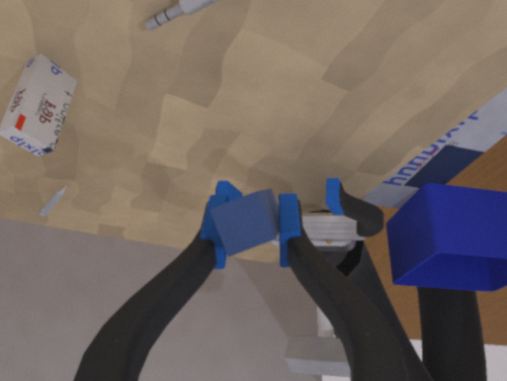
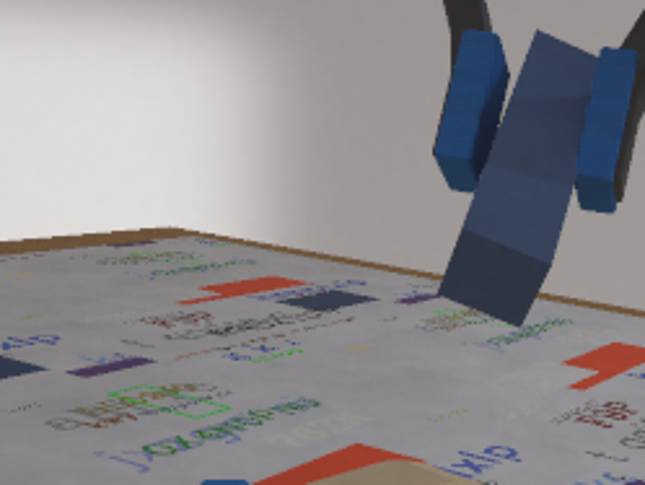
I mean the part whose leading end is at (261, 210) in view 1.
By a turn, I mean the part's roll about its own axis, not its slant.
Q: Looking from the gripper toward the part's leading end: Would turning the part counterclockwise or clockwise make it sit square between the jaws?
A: Clockwise
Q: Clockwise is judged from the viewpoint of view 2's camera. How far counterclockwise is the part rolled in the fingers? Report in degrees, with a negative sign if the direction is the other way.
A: -20.0
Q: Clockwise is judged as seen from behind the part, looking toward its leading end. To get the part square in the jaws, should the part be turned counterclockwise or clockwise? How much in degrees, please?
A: Clockwise, 20.0°
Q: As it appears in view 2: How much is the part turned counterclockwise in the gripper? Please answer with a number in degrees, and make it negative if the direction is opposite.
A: -20.0
